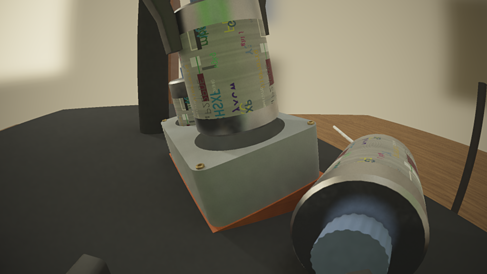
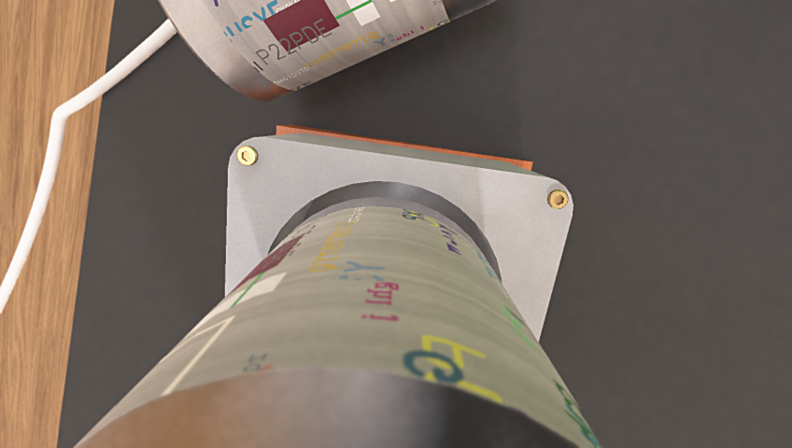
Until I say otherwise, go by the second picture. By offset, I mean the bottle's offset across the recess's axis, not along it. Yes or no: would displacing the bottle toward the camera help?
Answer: No
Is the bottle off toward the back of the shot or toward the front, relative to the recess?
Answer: Toward the front
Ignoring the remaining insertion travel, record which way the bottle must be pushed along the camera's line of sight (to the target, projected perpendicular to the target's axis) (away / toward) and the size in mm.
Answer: Away, 1.5 mm
